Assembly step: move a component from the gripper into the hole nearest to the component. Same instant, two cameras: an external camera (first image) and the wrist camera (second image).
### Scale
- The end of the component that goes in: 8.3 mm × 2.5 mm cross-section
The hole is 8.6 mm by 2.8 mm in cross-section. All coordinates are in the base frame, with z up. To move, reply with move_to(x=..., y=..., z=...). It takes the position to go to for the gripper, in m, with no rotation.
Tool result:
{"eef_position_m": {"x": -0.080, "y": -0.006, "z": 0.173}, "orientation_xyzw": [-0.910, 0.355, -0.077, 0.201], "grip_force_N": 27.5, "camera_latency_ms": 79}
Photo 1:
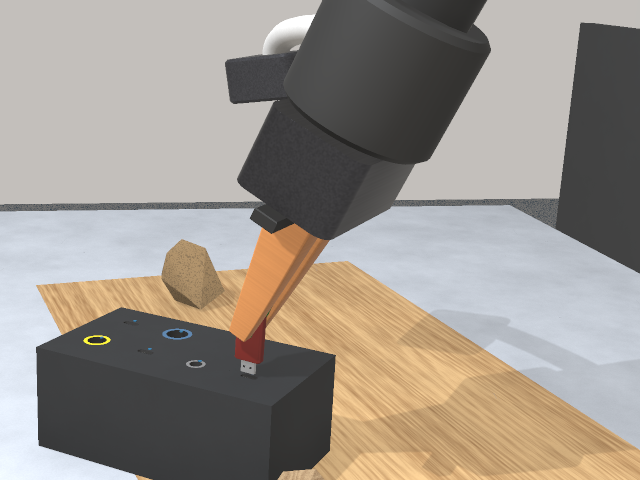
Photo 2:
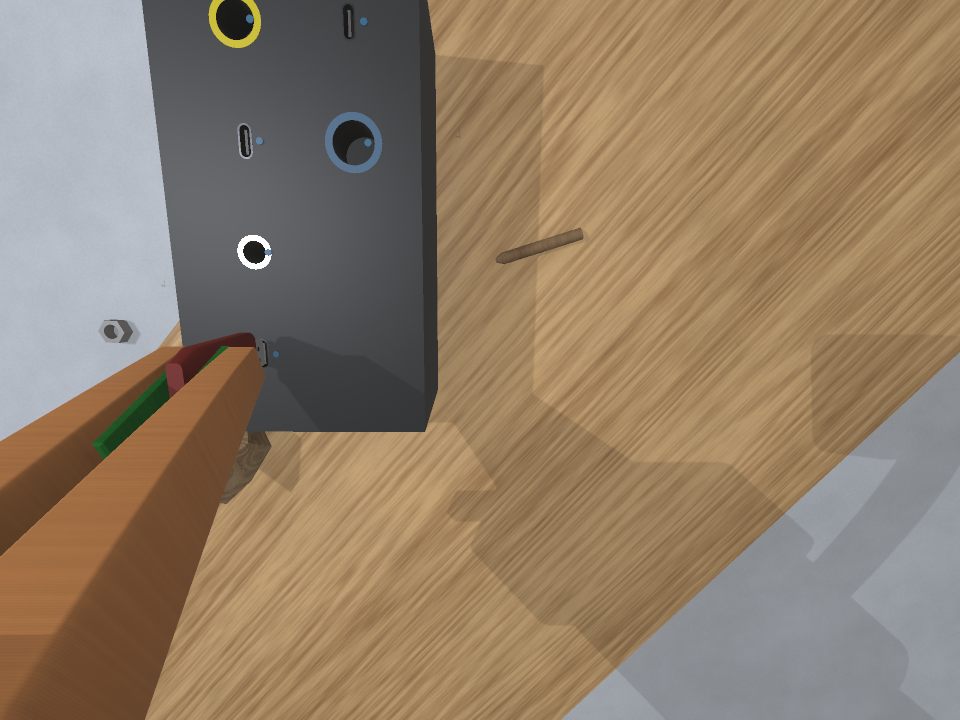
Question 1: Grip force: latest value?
27.5 N
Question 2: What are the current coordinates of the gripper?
{"x": -0.080, "y": -0.006, "z": 0.173}
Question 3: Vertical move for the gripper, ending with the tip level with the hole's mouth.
move_to(x=-0.080, y=-0.006, z=0.171)
